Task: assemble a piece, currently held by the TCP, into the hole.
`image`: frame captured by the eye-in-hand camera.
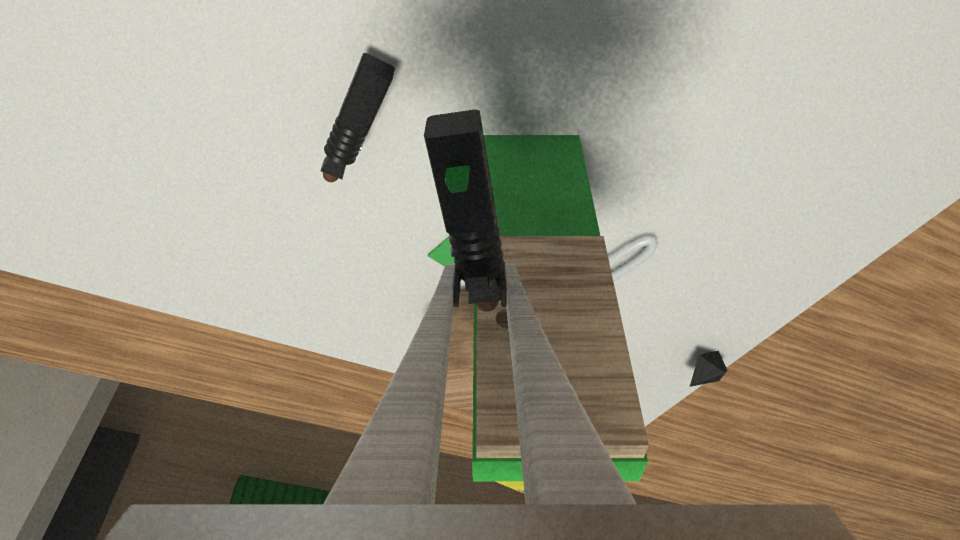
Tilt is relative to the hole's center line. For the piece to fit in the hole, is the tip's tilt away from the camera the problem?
No
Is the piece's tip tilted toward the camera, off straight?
Yes.
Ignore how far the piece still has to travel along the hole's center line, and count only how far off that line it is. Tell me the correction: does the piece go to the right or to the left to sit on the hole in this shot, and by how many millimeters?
To the right, 7.2 millimeters
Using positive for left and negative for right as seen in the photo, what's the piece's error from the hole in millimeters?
+7.2 mm
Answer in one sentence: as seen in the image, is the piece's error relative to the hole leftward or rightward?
Its error is leftward.
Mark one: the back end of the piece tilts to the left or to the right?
left
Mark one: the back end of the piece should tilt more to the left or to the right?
right
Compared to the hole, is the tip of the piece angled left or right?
Right.
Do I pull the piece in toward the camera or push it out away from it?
Pull it in toward the camera, 0.8 mm.
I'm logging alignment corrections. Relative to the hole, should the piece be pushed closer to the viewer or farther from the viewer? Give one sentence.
It should be pushed closer to the viewer.
